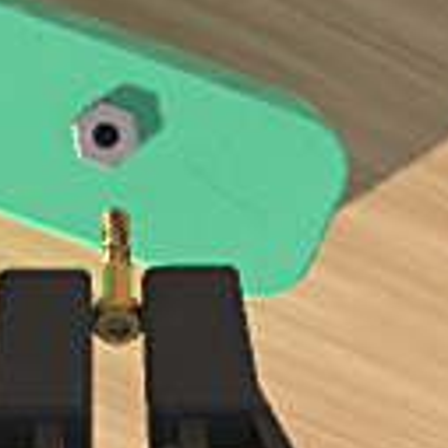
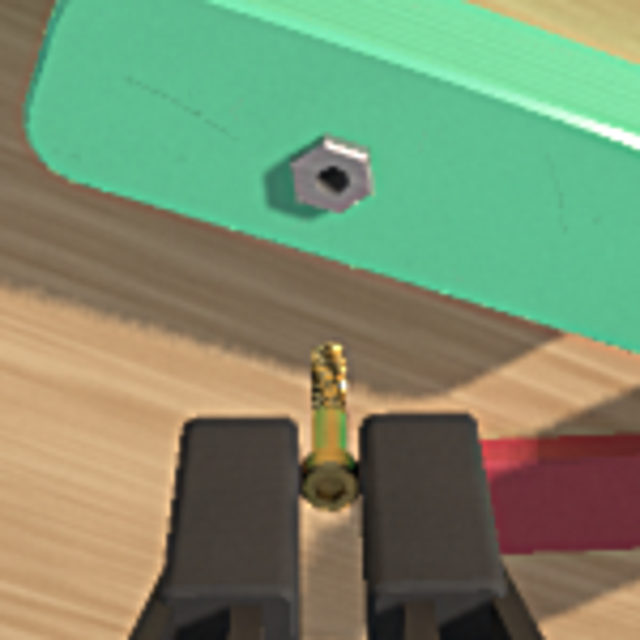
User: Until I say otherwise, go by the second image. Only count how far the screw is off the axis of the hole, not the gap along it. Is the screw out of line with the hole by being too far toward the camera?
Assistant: Yes
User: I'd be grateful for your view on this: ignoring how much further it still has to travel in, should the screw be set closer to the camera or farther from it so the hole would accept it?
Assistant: farther
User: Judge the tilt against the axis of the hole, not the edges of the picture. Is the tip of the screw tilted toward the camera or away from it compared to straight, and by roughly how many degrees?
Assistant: Away from the camera, 13°
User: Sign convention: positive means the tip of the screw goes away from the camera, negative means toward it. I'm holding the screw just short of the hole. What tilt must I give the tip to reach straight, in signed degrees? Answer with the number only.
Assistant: -13
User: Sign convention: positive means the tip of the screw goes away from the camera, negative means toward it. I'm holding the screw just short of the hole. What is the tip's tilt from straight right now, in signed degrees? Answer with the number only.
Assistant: 13
